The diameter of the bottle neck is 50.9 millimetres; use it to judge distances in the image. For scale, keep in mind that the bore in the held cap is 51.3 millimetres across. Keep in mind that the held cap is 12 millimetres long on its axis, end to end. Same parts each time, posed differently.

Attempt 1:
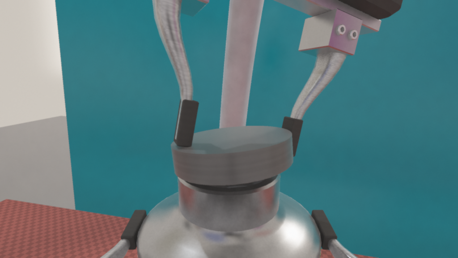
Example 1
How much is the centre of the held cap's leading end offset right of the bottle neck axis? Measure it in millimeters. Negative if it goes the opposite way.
2.2

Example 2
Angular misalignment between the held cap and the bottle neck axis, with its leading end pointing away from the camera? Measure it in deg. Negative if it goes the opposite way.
-3

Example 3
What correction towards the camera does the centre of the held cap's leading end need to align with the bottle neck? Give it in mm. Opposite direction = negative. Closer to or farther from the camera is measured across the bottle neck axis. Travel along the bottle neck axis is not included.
-5.7

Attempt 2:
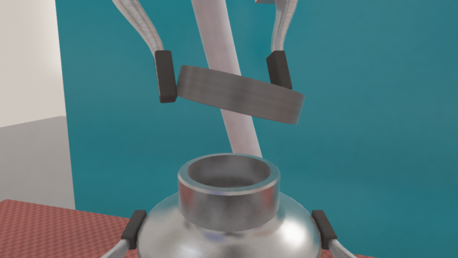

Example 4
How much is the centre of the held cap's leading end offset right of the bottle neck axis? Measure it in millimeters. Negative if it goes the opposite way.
3.2

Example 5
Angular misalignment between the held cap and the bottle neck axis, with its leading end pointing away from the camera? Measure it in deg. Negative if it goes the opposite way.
-5

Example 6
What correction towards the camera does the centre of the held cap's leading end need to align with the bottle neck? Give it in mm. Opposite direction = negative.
-6.0

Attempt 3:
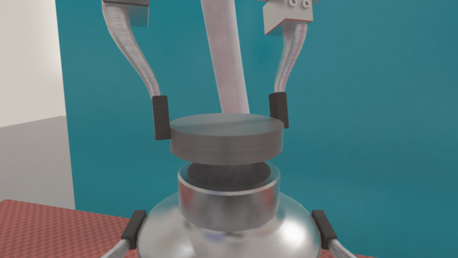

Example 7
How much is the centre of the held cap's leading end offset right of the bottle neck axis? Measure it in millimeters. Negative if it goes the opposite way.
-1.2

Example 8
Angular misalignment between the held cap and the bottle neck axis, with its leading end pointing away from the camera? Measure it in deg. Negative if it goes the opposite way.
0

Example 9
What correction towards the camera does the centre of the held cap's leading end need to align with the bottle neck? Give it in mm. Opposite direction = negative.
2.2

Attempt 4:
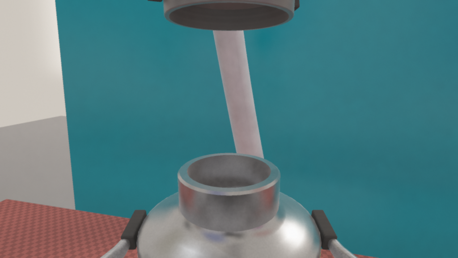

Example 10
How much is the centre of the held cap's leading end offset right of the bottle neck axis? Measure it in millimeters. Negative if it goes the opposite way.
0.0

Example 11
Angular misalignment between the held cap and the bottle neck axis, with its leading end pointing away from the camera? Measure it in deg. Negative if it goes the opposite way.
0

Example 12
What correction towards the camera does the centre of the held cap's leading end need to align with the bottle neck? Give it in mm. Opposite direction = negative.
0.0

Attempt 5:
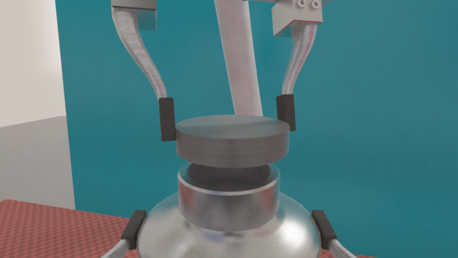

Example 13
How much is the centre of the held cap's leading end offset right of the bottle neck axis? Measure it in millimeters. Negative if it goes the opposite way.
1.6

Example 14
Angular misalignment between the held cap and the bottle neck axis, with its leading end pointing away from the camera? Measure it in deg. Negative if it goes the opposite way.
0

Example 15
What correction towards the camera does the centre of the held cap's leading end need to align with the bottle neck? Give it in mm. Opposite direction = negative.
2.2

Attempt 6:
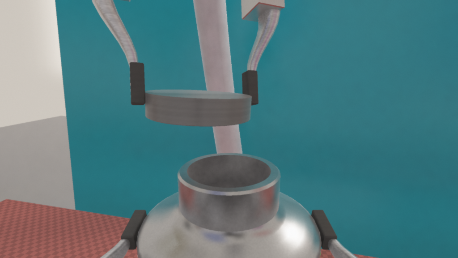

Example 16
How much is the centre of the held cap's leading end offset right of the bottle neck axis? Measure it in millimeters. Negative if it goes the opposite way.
-15.1

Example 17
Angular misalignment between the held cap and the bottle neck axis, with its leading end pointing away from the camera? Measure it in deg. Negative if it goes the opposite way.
0

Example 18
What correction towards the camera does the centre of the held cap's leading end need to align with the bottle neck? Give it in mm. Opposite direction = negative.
15.7

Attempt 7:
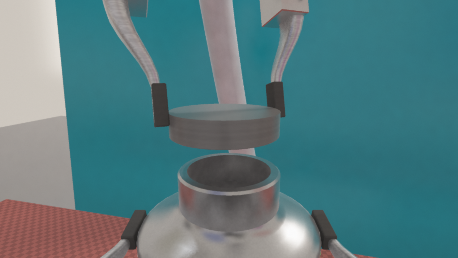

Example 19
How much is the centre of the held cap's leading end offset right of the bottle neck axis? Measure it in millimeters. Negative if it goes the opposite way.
-2.2

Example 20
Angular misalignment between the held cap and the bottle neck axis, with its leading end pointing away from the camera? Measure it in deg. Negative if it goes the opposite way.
0

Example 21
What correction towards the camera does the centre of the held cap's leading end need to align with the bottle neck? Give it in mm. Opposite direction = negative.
5.9

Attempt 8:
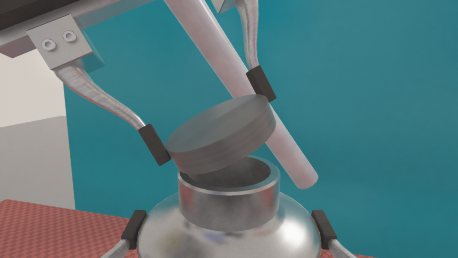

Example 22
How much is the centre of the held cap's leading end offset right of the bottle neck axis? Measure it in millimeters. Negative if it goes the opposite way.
-2.0

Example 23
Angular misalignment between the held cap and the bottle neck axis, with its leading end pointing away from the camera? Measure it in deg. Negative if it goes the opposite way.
9

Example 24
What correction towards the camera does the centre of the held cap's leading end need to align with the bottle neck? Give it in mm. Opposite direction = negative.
5.9
